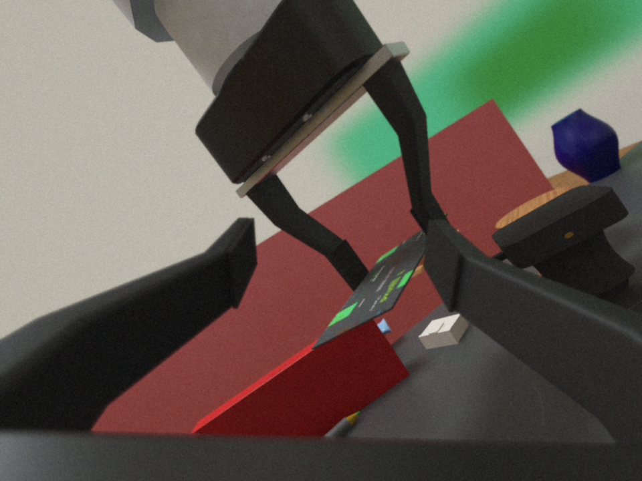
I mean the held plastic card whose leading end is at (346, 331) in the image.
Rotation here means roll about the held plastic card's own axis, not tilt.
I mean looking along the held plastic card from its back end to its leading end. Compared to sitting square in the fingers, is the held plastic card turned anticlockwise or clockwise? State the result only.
Clockwise
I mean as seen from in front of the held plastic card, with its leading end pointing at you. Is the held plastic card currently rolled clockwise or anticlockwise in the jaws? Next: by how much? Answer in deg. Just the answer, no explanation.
Anticlockwise, 8°
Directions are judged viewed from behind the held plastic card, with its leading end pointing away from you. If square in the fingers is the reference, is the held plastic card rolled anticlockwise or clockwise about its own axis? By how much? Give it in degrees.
Clockwise, 8°
